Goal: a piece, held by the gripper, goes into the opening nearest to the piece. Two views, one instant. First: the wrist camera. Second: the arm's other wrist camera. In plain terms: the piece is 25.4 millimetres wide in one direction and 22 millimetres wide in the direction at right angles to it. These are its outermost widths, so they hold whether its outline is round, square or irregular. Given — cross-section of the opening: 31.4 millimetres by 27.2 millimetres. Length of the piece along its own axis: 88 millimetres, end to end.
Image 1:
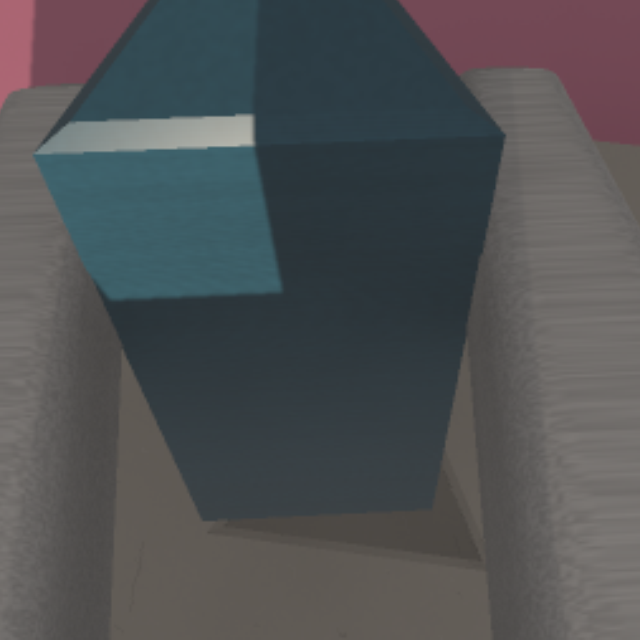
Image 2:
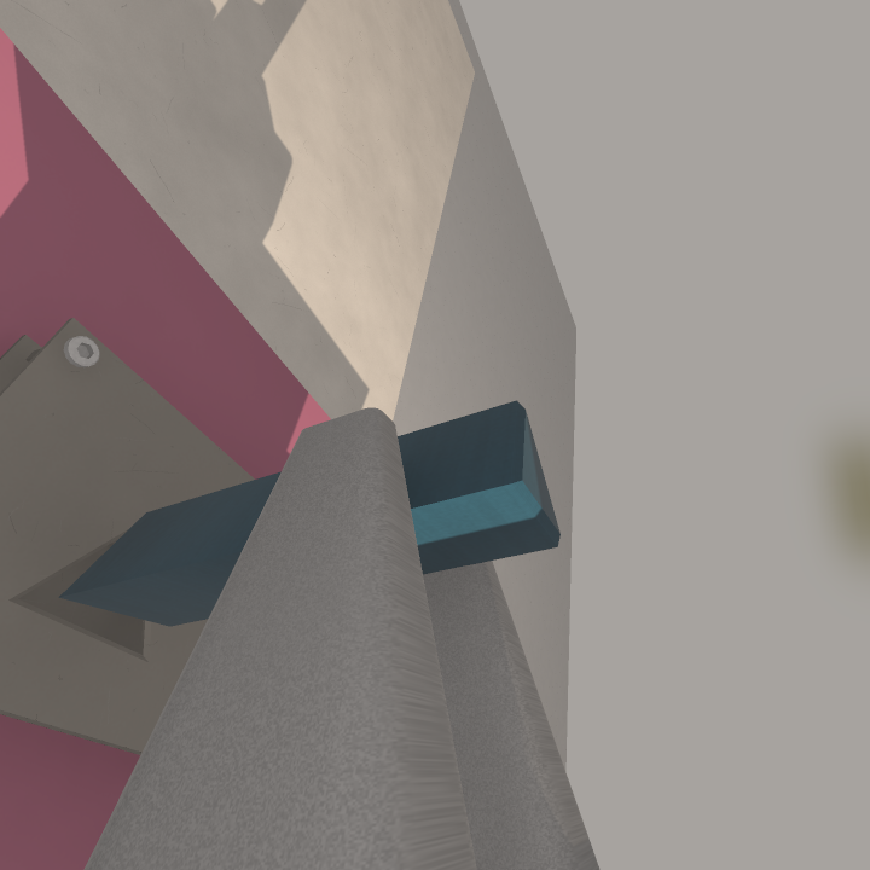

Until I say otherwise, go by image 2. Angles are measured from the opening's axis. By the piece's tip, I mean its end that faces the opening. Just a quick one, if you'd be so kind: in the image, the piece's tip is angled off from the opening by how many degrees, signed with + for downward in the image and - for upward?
+10°
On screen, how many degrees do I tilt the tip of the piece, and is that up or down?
10°, up
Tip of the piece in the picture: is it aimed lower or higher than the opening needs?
lower
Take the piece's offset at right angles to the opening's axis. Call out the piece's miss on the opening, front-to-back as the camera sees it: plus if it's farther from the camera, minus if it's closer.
-4.6 mm
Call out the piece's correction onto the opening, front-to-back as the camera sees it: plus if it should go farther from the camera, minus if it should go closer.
+4.6 mm
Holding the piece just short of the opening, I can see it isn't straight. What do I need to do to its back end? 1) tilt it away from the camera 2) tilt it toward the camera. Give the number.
2
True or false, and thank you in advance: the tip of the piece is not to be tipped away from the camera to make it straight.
False
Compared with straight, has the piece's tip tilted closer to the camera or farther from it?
Closer to the camera.
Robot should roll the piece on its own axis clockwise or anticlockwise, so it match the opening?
clockwise
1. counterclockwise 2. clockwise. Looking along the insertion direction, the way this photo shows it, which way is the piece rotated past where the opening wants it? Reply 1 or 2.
1
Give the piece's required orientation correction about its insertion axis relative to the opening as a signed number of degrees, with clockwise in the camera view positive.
10°
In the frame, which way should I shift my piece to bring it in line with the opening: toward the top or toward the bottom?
bottom
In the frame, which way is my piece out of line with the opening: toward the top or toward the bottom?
top
